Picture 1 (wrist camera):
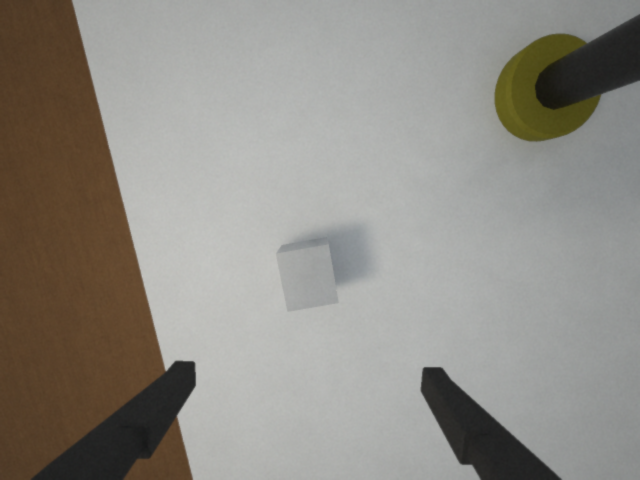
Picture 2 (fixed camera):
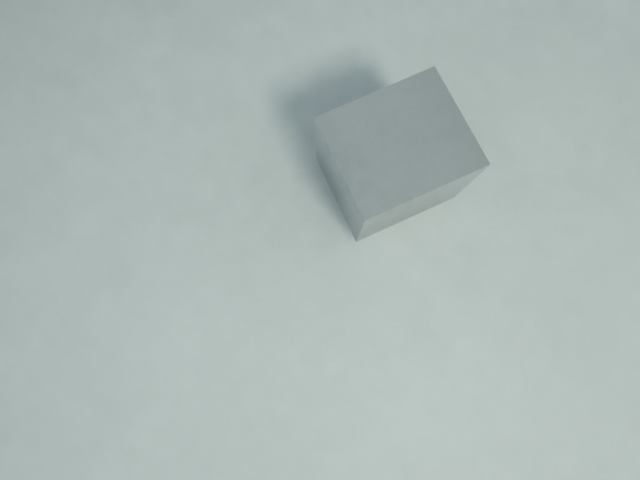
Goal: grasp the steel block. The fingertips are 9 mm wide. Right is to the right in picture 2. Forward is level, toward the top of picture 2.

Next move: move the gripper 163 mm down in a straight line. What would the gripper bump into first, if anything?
Nothing
